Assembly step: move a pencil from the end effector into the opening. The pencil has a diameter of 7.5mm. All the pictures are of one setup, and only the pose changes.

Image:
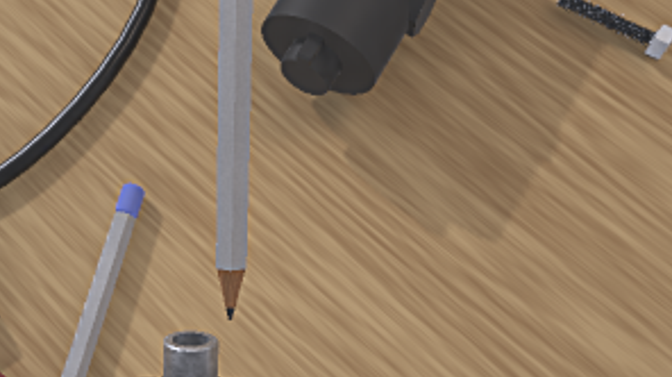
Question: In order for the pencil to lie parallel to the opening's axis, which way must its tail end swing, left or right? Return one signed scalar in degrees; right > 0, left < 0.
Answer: 0
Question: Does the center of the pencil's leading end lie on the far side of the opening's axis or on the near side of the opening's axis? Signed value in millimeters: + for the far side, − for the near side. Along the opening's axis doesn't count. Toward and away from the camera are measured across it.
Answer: 7.4
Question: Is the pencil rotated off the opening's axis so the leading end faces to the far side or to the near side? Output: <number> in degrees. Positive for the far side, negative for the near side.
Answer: 0
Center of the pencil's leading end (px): (230, 319)
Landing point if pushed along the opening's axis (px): (230, 328)

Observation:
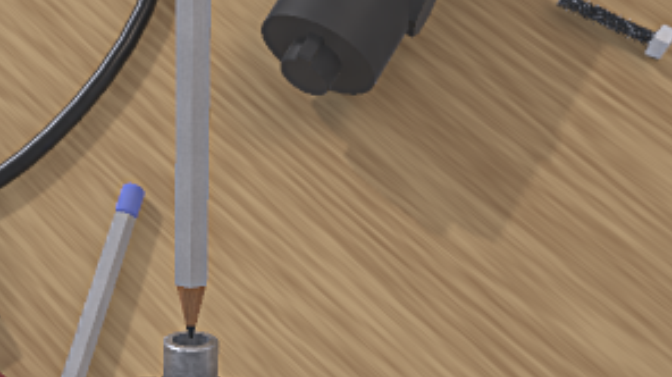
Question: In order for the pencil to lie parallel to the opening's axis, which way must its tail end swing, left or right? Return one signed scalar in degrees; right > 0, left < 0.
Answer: 0
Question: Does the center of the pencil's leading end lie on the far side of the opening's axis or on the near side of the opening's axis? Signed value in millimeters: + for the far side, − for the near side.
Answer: 0.0
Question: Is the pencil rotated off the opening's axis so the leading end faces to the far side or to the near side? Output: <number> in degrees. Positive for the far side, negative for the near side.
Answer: 0
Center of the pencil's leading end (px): (190, 338)
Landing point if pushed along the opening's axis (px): (190, 339)

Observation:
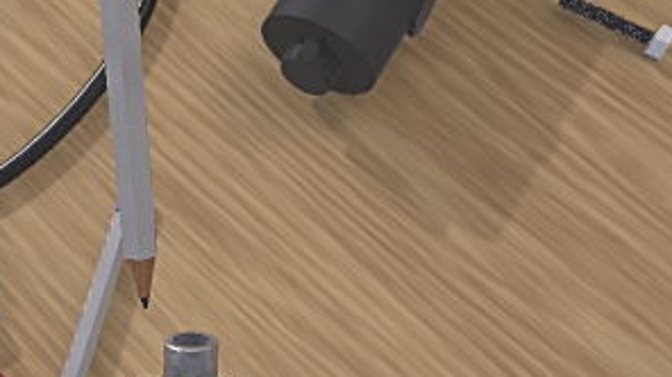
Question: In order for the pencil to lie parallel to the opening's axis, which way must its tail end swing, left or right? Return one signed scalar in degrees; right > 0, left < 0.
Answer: 4
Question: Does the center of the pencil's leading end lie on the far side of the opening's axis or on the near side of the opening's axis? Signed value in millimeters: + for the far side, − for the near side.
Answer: -0.6
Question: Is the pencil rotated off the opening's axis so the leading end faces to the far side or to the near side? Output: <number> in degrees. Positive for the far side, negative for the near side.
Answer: 6
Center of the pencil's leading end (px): (145, 308)
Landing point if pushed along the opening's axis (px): (145, 340)

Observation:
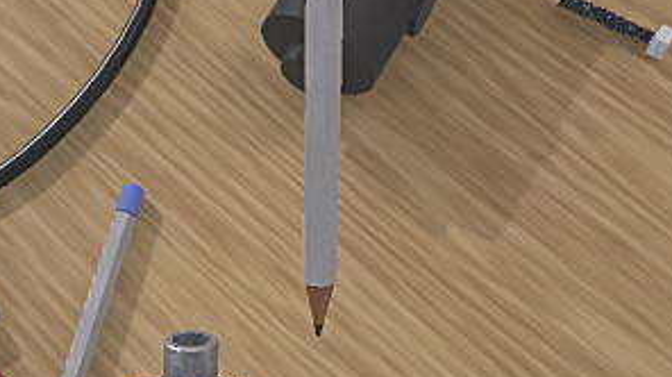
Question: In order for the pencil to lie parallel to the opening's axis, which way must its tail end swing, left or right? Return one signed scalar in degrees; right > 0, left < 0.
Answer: 2
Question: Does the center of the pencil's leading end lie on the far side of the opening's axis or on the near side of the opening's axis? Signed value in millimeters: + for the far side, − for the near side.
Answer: 4.6
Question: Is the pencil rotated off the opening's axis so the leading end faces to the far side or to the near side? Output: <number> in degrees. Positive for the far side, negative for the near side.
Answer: 1
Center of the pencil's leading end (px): (318, 335)
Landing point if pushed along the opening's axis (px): (318, 336)

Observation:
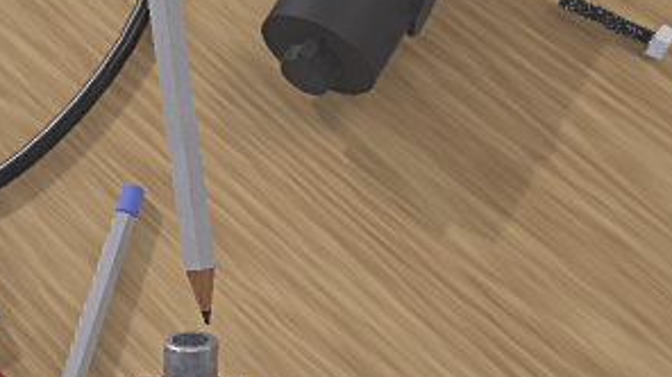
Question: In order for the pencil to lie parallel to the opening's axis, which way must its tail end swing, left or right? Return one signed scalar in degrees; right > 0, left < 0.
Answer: 8
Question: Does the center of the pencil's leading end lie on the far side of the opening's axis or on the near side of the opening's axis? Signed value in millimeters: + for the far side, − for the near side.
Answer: 3.1
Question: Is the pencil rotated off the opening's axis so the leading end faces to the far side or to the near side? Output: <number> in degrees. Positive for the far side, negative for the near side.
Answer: -10
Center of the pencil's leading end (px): (207, 324)
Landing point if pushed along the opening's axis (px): (207, 334)

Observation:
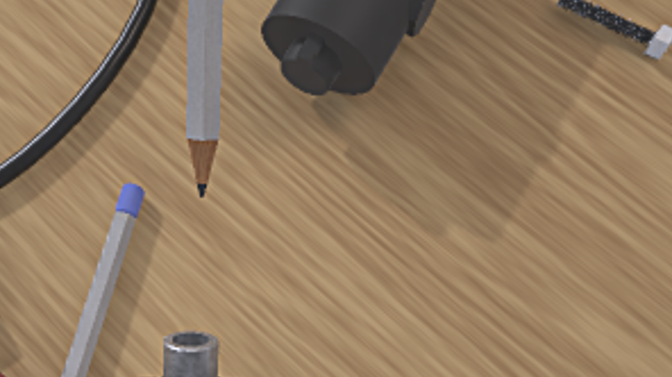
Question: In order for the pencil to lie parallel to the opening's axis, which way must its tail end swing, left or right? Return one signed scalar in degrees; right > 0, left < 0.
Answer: 0
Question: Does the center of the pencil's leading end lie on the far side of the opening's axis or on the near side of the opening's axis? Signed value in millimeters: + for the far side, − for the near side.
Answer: 2.9
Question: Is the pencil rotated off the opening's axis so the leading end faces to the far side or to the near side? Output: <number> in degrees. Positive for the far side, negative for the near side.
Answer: 3
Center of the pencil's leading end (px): (201, 197)
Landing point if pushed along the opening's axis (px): (200, 334)

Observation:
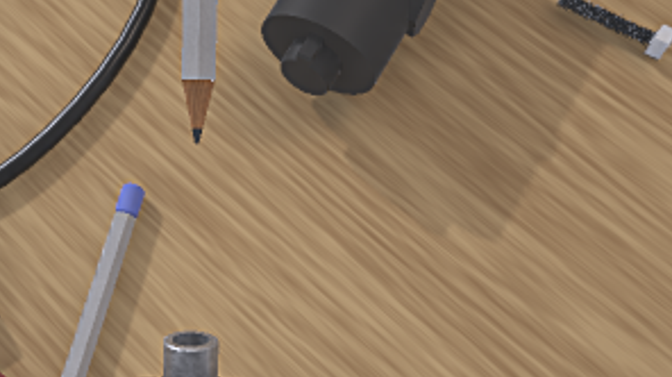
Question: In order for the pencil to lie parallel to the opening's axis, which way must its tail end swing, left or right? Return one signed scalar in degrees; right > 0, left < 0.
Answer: -1
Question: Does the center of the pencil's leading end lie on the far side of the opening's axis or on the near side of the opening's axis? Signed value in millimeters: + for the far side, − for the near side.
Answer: 1.5
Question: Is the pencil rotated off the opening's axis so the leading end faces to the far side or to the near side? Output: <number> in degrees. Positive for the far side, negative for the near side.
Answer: -7
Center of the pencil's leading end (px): (196, 144)
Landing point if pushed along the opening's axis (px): (194, 337)

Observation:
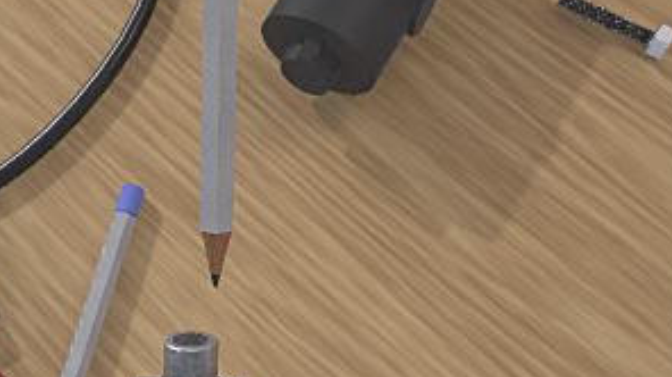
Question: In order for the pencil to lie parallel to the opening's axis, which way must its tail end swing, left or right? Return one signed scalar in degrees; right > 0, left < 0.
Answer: 0
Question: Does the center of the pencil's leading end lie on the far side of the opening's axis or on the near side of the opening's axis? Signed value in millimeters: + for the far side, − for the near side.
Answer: -0.5
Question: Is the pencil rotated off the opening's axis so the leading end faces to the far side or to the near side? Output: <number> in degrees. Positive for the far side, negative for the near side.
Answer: 0
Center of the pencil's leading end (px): (215, 287)
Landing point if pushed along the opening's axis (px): (214, 340)
